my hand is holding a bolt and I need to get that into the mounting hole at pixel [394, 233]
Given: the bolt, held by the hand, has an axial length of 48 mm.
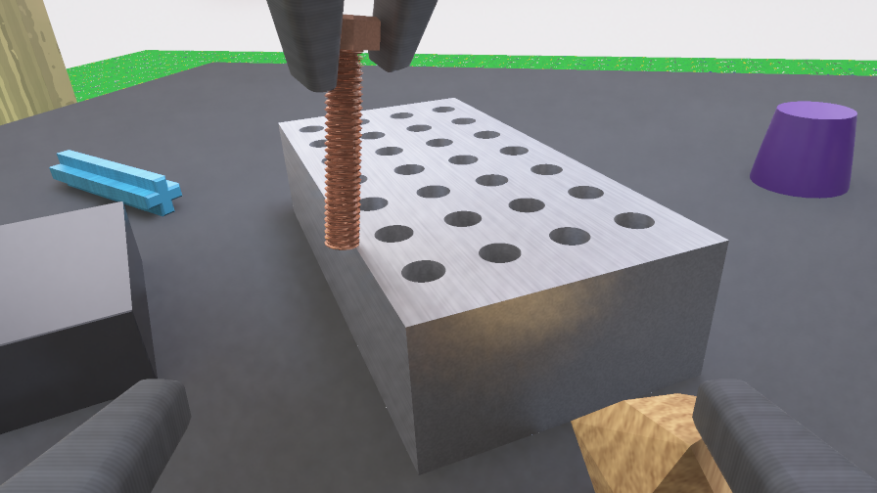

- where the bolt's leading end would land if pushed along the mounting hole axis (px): [342, 247]
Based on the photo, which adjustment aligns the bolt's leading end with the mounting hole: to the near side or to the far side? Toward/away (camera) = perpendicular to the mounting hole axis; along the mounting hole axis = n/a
far side
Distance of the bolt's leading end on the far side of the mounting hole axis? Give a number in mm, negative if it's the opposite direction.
-4.1
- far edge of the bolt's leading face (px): [342, 238]
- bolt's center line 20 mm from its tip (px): [343, 156]
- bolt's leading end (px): [342, 244]
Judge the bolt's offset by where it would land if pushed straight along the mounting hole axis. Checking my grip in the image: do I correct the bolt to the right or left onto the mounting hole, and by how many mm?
Right, 12.0 mm
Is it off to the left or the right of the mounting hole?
left
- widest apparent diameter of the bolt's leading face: 34 px
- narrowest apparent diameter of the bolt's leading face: 12 px
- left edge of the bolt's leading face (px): [324, 244]
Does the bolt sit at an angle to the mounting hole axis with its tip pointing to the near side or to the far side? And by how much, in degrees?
6° to the near side
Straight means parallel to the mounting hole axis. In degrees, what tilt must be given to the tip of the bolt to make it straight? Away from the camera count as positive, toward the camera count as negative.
+6°
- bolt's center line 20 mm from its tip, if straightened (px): [330, 159]
